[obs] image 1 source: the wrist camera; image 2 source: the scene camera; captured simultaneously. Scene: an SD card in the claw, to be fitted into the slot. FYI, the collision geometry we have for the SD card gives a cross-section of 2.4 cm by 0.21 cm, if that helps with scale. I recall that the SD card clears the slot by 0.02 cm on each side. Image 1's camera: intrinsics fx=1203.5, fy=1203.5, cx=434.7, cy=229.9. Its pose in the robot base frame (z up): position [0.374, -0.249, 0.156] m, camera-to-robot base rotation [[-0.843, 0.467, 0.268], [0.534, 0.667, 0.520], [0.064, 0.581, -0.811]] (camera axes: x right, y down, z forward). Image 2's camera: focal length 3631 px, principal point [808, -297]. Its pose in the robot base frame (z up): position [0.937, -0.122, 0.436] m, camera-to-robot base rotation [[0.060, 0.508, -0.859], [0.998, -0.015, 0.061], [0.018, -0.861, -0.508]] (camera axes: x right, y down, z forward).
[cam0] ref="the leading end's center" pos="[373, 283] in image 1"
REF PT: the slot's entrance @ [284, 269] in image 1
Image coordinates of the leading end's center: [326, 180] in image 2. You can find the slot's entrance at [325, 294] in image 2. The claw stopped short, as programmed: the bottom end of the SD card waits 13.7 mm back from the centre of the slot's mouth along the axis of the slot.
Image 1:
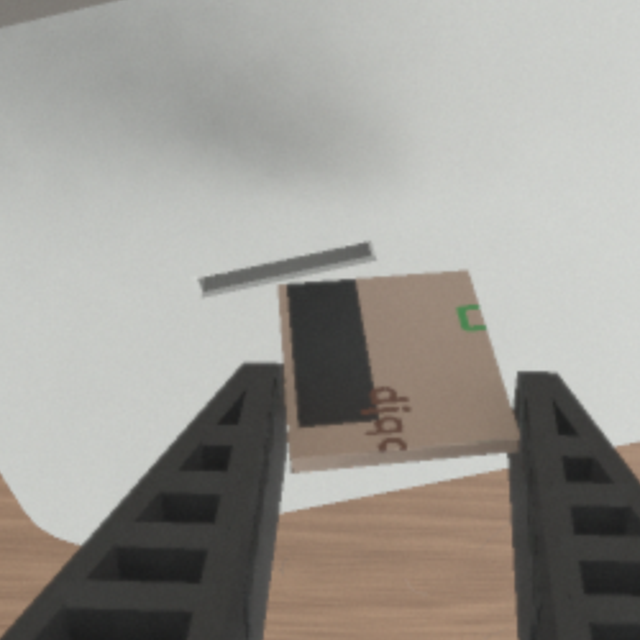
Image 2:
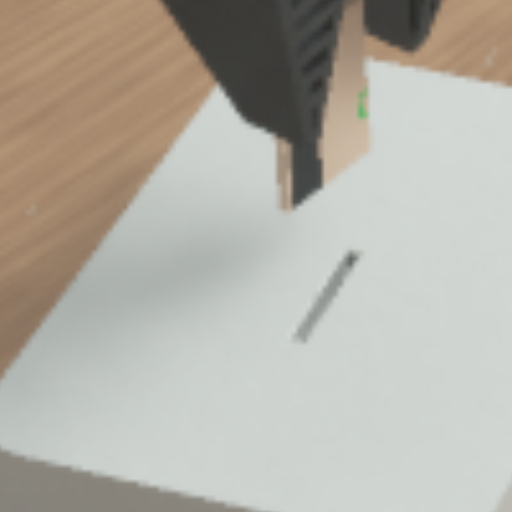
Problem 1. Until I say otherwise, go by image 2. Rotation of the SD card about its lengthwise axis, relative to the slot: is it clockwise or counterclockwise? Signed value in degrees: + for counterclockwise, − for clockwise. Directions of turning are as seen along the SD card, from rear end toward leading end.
-13
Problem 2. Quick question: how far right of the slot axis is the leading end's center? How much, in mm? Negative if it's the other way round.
1.4
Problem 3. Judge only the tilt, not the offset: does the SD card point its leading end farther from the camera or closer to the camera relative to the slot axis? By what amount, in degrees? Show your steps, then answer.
Leading end at [326, 180]
10 mm back along its center line: [323, 131]
If it were straight, that would be at [323, 135]
The difference has a component of 3.7 px farther from the camera
At about 3.46 px/mm, that's 3.7 / 3.46 = 1.1 mm
Its rear end leans asin(1.1 / 10) = 6° that way, so its leading end points closer to the camera
Answer: closer, 6 degrees
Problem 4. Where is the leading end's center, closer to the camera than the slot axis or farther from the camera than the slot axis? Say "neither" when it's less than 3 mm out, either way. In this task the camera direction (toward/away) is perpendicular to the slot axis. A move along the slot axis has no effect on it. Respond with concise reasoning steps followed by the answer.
Image 2: leading end at [326, 180], slot at [325, 294]
Image 1: leading end at [373, 283], slot at [284, 269]
Let g be the gap along the axis, d the offset away from image 2's camera, and s the offset to the right in image 2
s ≈ 1.4 mm
In image 2 it looks 19.8 mm out along the axis: 0.77 g + 0.64 d = 19.8
In image 1 it looks 1.0 mm out along the axis: 0.61 g - 0.56 d + 0.56 s = 1.0
Solving: g = 13.7 mm, d = 14.5 mm
Answer: farther
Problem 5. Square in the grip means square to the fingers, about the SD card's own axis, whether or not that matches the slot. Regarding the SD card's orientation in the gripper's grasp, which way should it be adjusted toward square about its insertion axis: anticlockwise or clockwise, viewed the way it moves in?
Clockwise
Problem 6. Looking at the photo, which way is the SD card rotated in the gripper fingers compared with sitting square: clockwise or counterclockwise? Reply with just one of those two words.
counterclockwise
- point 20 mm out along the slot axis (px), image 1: [278, 367]
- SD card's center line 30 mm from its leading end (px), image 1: [404, 443]
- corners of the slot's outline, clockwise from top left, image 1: [196, 281], [367, 244], [372, 258], [202, 294]
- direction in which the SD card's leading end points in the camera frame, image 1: [-0.15, -0.52, 0.84]
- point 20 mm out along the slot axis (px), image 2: [319, 204]
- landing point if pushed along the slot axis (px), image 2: [329, 241]
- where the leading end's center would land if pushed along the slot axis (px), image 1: [371, 220]
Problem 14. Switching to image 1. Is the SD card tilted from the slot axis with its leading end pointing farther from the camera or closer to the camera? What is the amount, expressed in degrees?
farther, 4 degrees
